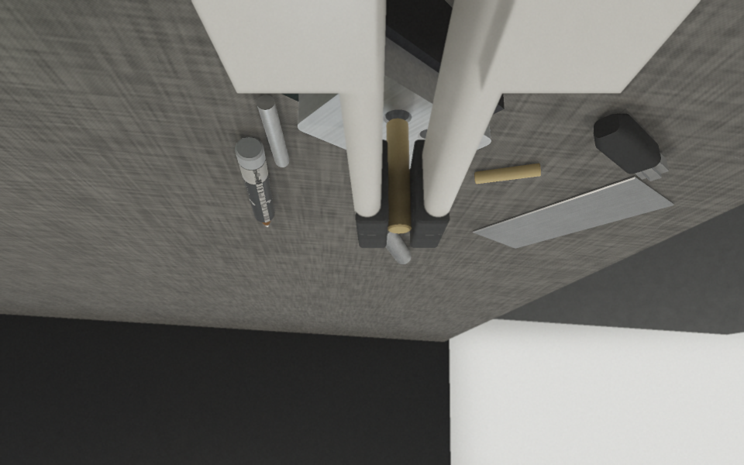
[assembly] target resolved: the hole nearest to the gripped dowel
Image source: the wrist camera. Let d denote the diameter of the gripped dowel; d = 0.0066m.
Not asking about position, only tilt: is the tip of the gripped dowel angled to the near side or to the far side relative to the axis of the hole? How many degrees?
far side, 1.0 deg

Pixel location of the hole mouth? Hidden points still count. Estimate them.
(397, 117)

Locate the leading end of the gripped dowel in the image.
(397, 123)

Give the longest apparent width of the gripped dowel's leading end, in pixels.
19 px

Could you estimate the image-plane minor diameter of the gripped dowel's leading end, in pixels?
11 px

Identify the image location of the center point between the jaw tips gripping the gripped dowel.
(397, 211)

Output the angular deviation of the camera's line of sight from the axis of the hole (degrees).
57.4 deg

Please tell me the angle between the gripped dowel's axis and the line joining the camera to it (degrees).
57.2 deg

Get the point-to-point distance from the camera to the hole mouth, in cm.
13.0 cm

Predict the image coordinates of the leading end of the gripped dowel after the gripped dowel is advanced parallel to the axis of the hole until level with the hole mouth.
(397, 118)
